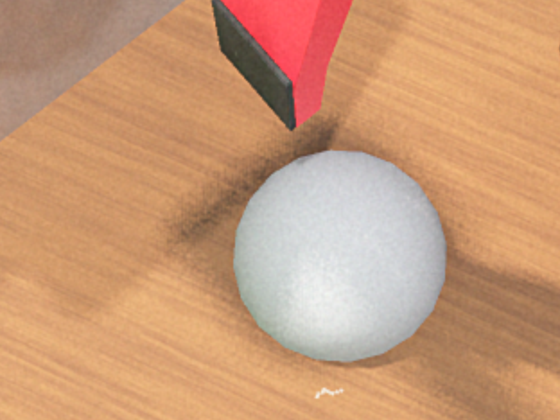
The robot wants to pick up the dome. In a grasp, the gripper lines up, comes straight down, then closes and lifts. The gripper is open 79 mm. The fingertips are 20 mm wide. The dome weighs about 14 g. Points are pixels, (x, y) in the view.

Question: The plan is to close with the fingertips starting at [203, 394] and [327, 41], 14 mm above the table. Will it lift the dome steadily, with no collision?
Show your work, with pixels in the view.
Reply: Way in: clear.
The fingers overlap it by 8 mm from their tips.
They meet a corner or a slope.
That's too steep for friction to hold.
Answer: No
